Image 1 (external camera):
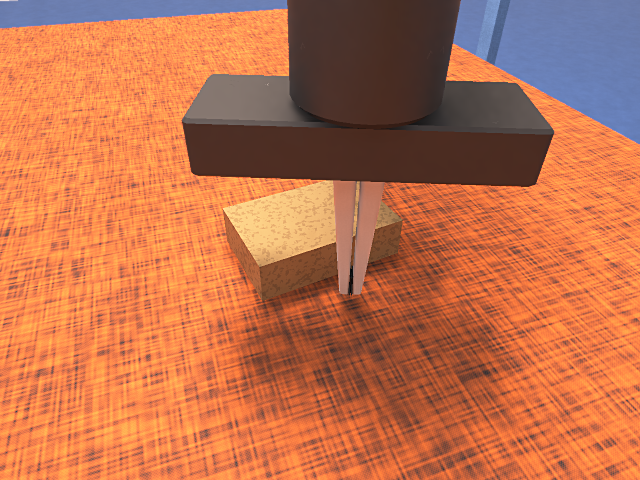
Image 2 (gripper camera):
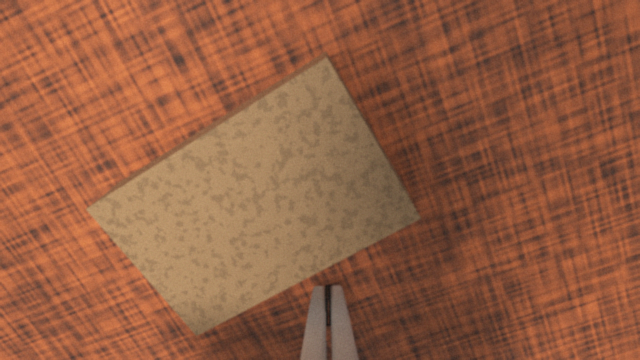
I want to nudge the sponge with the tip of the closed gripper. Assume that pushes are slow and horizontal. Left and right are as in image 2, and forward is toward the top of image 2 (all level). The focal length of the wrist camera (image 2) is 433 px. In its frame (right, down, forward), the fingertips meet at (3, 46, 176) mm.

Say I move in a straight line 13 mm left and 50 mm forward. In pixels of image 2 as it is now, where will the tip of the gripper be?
(292, 178)

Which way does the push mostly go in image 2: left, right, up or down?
up

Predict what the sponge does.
It slides, and turns counterclockwise by about 20° (seen from above).
